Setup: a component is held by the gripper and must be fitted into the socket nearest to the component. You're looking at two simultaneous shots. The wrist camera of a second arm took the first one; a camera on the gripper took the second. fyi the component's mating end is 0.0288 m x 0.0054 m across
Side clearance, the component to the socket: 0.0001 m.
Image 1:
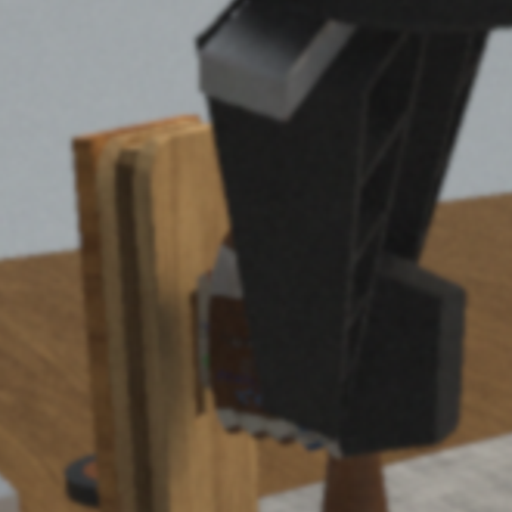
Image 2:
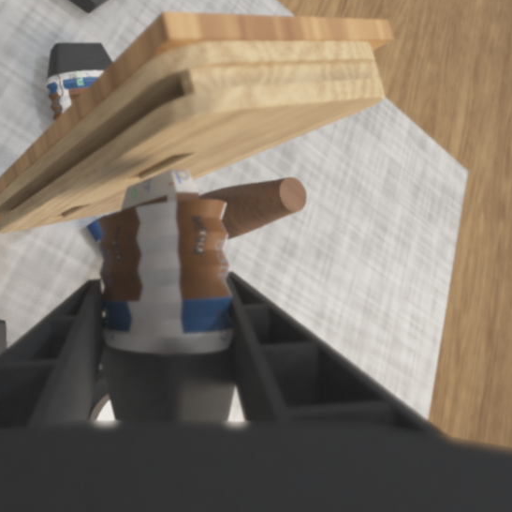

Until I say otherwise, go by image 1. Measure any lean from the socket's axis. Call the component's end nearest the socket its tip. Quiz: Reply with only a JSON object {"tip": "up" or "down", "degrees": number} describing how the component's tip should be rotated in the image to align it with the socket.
{"tip": "down", "degrees": 5}
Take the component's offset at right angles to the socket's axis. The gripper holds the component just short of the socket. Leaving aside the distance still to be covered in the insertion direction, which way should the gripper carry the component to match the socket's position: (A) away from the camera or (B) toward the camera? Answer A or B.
A
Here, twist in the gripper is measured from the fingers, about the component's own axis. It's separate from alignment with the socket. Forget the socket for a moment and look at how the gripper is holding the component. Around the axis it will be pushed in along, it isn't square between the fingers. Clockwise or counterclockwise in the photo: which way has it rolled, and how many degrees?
clockwise, 28 degrees
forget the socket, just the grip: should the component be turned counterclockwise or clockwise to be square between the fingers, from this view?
counterclockwise
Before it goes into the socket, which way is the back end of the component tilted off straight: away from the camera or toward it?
The back end is tilted 10° toward the camera.
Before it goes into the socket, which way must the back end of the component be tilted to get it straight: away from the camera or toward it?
The back end must be tilted 10° away from the camera.
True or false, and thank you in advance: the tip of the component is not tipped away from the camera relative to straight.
False
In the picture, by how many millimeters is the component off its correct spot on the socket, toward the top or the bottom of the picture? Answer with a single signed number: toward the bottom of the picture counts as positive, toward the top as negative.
-6.4 mm
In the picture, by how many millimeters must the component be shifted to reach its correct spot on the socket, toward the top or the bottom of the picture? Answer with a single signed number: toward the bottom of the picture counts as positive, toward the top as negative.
+6.4 mm
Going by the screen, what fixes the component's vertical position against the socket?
Bring it lower
